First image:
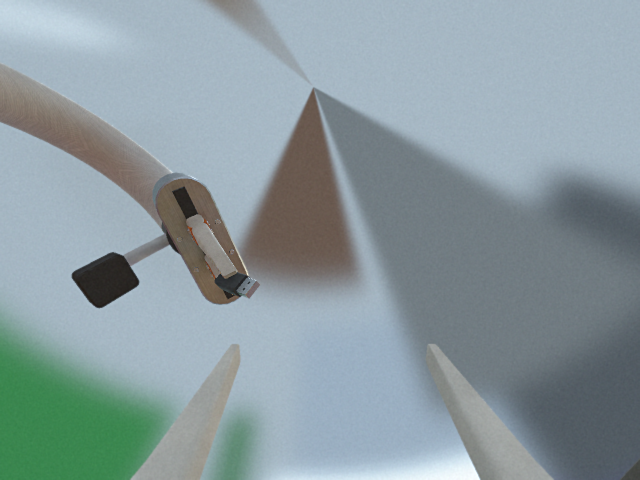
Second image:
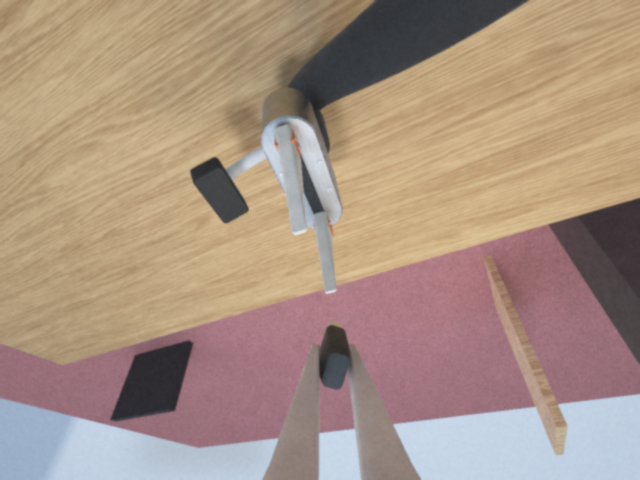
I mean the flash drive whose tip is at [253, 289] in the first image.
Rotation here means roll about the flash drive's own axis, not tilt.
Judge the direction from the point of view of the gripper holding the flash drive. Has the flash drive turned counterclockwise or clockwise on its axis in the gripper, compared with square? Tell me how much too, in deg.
17° clockwise
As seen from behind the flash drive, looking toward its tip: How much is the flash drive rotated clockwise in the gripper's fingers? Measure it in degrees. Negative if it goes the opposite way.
17
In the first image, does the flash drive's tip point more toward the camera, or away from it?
toward
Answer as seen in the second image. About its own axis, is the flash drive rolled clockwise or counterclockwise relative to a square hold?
clockwise
